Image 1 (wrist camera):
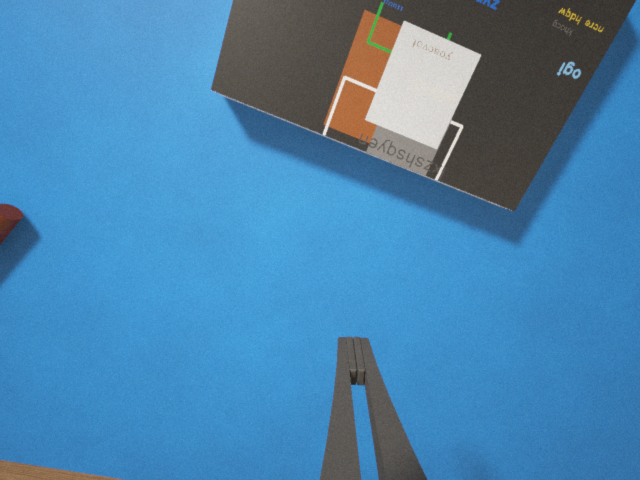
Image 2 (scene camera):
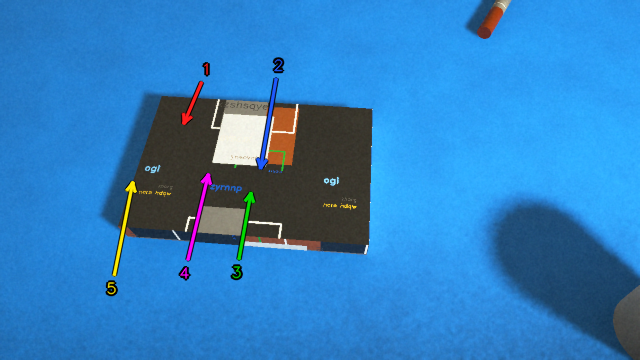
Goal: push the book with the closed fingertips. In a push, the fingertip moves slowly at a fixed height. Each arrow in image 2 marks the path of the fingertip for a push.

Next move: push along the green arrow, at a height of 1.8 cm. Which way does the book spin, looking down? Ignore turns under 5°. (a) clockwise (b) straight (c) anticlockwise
b
